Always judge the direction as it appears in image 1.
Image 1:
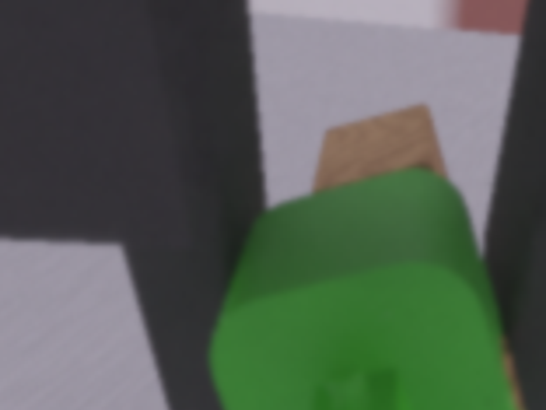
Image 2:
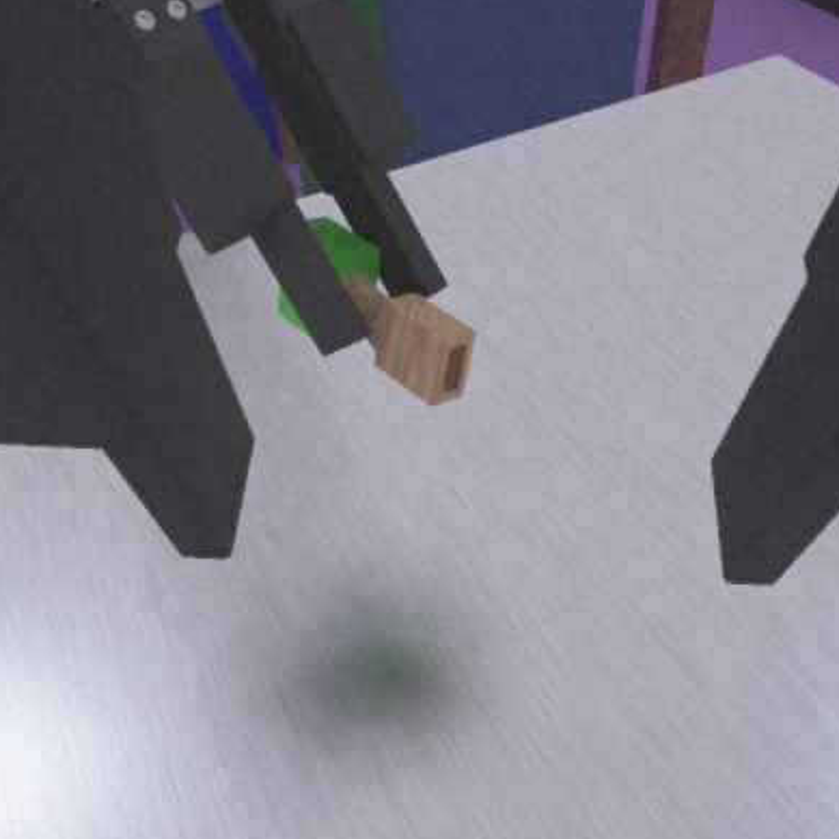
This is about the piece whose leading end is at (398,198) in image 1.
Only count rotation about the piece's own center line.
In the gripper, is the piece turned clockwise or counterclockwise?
counterclockwise
